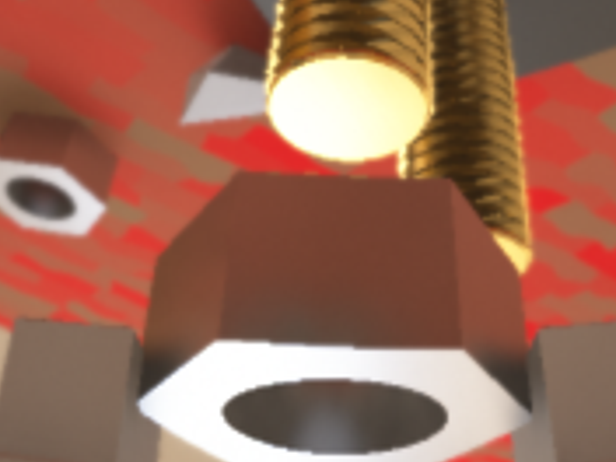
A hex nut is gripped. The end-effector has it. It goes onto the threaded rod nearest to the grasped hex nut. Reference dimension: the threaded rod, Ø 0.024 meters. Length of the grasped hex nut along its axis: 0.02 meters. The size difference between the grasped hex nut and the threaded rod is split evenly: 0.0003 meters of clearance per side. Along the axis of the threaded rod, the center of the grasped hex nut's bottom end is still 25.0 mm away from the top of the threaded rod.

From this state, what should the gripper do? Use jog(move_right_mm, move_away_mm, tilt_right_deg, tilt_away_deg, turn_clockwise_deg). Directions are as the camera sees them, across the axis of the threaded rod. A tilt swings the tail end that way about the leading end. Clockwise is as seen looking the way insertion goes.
jog(0.0, 0.0, -2, 1, 0)
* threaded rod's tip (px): (348, 112)
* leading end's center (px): (338, 266)
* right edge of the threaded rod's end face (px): (425, 116)
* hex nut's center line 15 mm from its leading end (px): (335, 377)
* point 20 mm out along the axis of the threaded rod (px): (340, 232)
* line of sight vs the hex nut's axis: 59°
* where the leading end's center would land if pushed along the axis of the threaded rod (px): (348, 112)
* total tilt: 2°
